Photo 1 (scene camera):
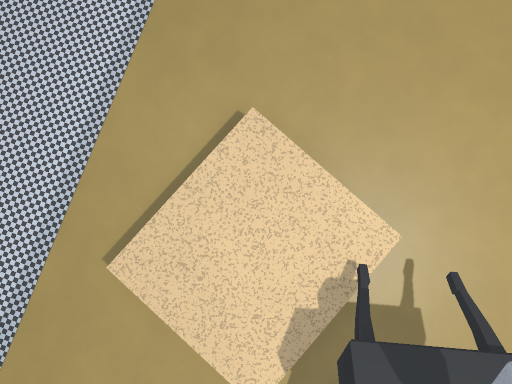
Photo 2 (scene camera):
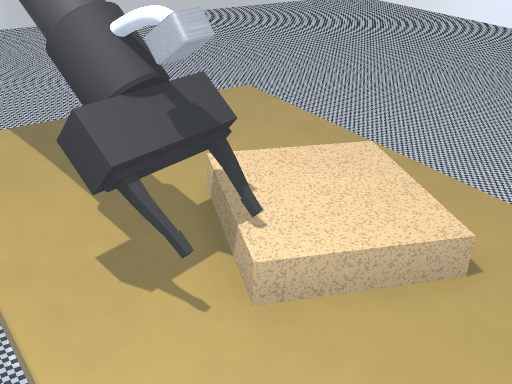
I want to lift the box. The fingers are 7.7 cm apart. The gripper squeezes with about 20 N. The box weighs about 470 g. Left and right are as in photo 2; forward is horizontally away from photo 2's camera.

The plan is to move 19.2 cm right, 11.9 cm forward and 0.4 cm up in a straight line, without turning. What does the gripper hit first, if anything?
Nothing
